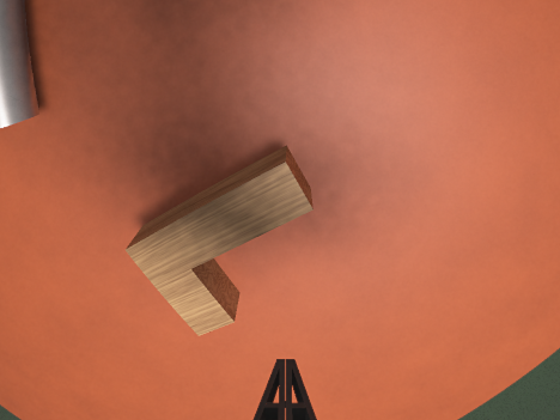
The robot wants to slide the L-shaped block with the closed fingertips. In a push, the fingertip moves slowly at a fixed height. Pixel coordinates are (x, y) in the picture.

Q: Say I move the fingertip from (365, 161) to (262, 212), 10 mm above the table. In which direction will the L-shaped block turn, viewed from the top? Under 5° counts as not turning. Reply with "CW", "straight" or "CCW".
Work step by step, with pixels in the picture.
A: In the picture, it goes mostly left.
The center of mass is at (210, 242). Projected to the push's height, it's at (212, 237).
The push's line passes through the center of mass.
Pushing left, through the center of mass, slides it with almost no turn.
Answer: straight
